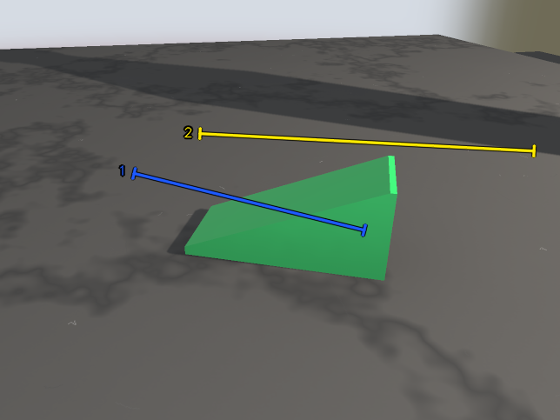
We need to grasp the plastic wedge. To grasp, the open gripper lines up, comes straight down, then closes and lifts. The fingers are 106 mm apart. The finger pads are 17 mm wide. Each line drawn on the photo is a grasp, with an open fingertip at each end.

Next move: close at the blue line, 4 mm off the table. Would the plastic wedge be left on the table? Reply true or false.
true
